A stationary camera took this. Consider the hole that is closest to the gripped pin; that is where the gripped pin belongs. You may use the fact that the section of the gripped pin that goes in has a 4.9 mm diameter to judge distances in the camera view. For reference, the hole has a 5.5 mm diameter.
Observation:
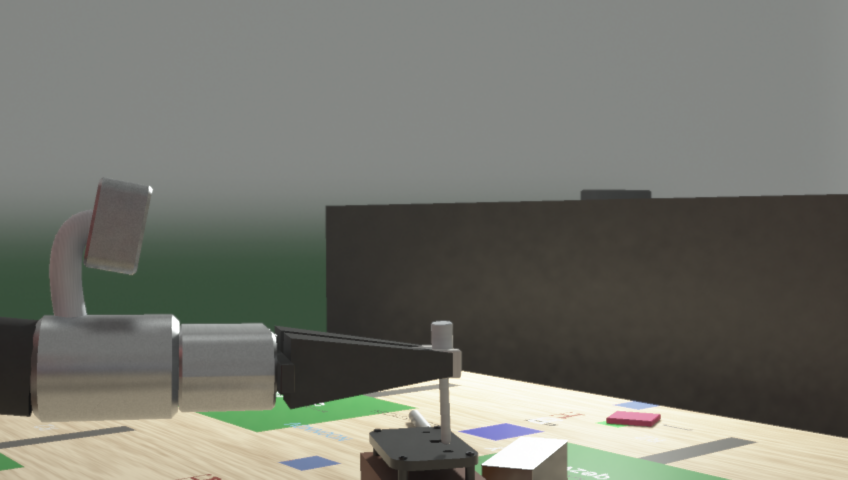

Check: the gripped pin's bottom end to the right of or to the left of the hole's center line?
Left
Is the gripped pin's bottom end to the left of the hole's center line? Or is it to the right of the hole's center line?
Left
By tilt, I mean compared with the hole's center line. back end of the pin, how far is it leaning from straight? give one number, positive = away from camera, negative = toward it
-4°
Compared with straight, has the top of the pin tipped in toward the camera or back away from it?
It has tipped 4 degrees in toward the camera.
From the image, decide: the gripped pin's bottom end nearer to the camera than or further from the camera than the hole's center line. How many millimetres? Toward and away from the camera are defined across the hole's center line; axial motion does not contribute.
Nearer, 0.4 mm
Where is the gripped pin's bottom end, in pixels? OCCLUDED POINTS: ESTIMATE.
(446, 444)
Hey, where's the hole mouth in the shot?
(448, 451)
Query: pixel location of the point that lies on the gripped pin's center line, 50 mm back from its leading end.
(442, 345)
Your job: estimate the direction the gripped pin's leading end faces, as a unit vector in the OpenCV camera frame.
[0.04, 0.99, 0.09]
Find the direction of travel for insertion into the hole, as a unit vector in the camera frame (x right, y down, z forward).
[0.01, 1.00, 0.02]
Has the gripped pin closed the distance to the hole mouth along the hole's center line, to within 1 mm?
No
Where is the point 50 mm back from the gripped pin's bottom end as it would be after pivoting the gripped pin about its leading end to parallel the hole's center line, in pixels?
(445, 343)
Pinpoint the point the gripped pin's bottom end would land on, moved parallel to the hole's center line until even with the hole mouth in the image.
(446, 451)
